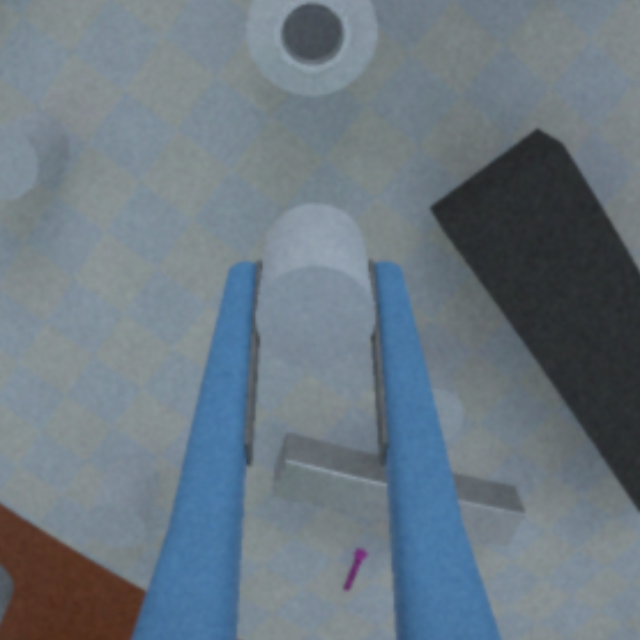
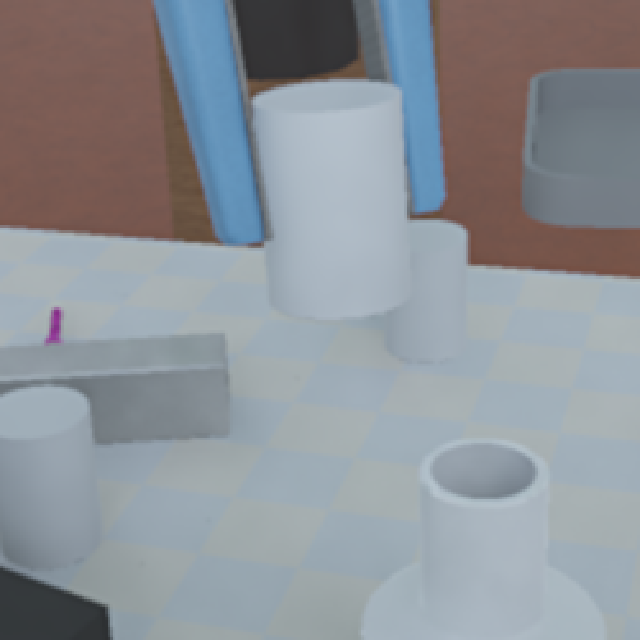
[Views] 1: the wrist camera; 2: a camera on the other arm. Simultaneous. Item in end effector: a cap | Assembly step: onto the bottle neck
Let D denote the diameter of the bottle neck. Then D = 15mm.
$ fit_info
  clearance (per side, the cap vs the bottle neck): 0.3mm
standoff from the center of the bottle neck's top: 4.4 mm
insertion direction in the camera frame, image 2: [0.05, 0.91, 0.41]
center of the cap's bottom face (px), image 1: (315, 249)
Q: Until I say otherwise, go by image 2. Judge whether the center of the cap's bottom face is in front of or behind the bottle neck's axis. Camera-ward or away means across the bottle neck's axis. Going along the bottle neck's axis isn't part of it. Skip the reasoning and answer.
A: behind
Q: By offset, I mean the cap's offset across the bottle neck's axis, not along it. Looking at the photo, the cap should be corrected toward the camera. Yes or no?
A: Yes
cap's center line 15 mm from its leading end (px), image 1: (315, 283)
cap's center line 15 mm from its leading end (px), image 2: (333, 192)
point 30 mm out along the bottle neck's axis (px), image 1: (314, 41)
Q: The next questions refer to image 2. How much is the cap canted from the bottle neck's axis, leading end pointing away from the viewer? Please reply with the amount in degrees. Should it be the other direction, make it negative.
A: -5
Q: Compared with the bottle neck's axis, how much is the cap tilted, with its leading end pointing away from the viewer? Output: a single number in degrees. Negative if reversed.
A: -5
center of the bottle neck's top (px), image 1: (312, 34)
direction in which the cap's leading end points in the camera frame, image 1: [0.00, -0.42, 0.91]
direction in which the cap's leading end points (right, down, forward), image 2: [0.07, 0.95, 0.32]
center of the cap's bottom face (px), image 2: (339, 296)
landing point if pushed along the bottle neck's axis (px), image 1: (314, 242)
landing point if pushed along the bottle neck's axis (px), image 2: (340, 325)
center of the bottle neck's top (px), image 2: (483, 470)
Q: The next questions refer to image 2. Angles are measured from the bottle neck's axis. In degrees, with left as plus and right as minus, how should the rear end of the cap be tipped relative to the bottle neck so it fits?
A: -2°
